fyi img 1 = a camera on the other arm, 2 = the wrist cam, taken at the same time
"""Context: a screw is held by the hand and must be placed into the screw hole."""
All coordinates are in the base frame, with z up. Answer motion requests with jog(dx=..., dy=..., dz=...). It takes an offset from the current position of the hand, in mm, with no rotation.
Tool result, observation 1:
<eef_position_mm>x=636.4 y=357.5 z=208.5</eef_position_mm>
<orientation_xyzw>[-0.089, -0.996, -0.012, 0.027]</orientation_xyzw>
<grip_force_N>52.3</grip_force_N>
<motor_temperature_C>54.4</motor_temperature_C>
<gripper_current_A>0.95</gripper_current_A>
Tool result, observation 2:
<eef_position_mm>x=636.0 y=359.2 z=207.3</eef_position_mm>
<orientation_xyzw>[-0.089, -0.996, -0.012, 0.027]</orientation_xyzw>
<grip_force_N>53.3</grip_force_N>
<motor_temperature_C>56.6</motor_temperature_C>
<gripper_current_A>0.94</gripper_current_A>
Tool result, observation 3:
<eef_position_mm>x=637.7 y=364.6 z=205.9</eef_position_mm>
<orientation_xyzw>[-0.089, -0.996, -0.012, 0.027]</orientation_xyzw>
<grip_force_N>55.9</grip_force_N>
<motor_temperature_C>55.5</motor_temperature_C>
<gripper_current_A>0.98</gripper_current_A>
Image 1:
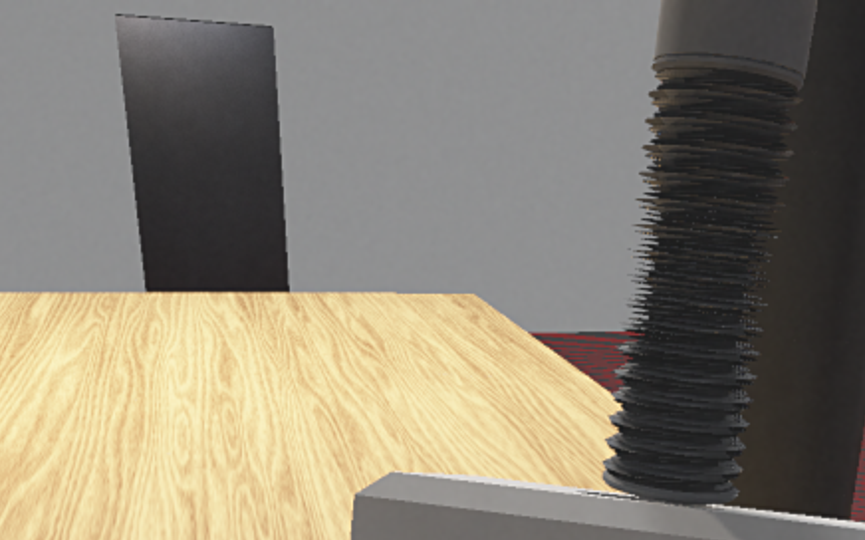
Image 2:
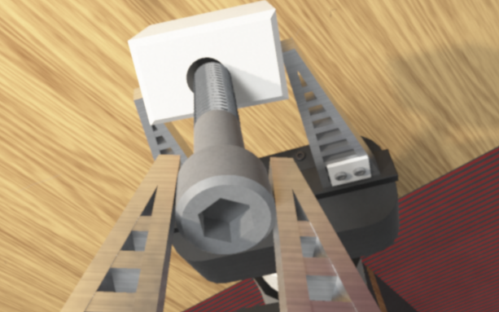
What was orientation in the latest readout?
[-0.089, -0.996, -0.012, 0.027]

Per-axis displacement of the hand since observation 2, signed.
x=1.7 y=5.4 z=-1.4
